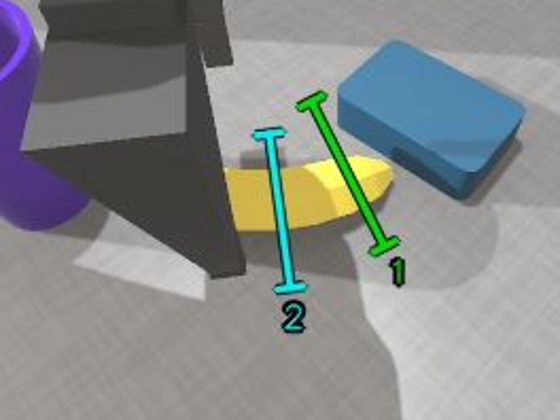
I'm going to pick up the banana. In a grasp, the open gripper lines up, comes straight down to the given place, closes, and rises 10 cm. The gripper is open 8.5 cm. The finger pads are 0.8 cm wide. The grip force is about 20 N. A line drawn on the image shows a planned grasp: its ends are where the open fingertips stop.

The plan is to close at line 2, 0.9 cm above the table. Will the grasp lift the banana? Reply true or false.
true
